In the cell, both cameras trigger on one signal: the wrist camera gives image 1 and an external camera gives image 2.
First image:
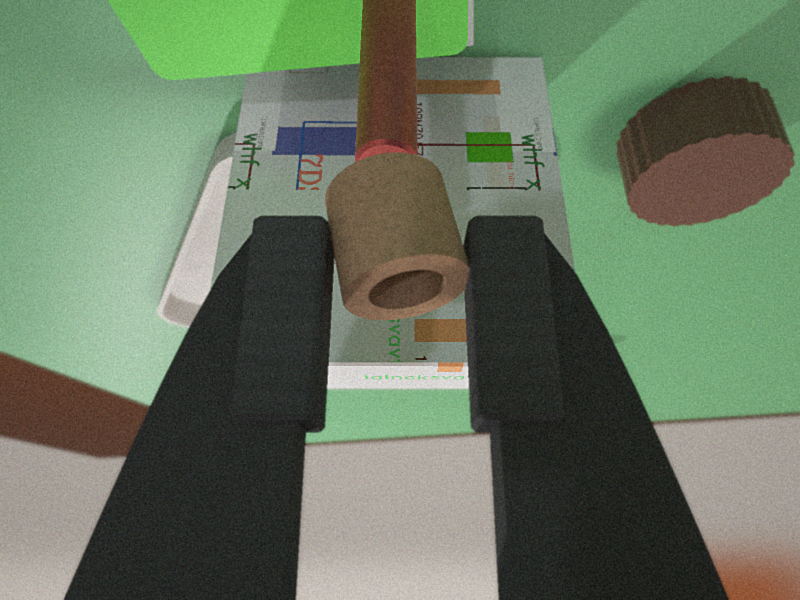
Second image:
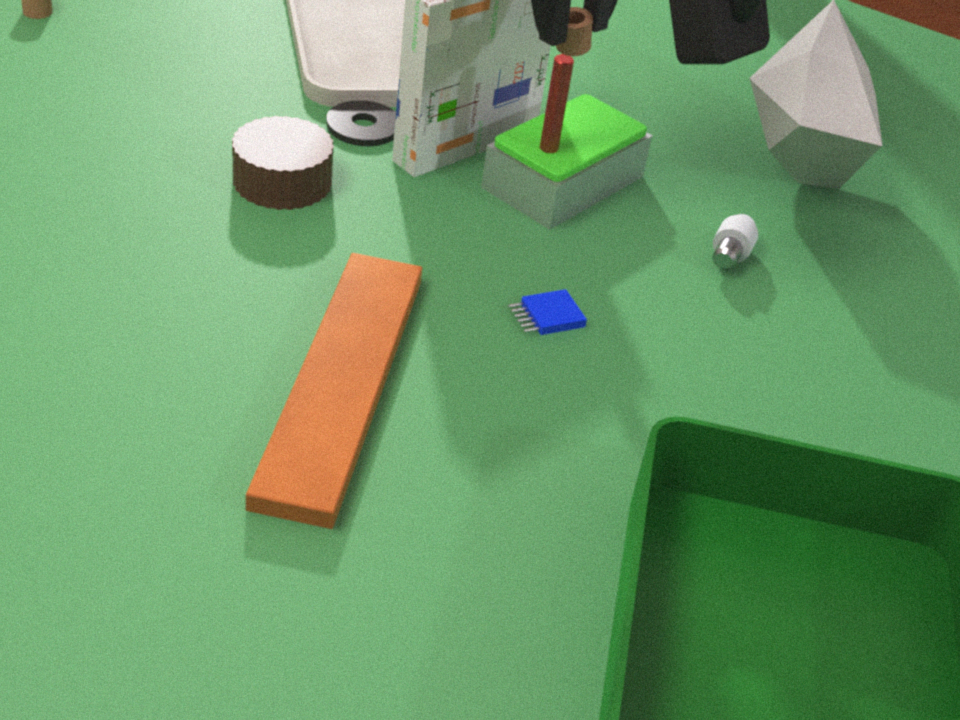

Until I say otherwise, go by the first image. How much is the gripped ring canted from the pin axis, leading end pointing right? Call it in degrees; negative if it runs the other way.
-12

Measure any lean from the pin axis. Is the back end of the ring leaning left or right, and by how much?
Right, 12°

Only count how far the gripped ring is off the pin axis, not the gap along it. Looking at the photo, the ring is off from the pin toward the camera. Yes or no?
Yes

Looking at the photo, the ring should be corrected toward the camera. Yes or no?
No
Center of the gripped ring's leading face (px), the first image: [384, 192]
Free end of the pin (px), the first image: [386, 163]
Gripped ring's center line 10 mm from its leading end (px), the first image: [399, 254]
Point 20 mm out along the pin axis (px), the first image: [384, 284]
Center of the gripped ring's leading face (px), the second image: [573, 46]
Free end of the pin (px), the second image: [564, 58]
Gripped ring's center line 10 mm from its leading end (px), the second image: [573, 27]
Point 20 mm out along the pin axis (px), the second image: [571, 18]
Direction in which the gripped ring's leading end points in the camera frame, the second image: [0.03, 0.65, 0.76]
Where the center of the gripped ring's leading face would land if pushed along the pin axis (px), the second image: [570, 62]
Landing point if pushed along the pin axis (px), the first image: [385, 144]

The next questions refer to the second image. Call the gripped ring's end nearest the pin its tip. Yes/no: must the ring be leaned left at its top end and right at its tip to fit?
no

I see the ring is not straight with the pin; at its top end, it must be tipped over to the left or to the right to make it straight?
It must be tipped to the right.
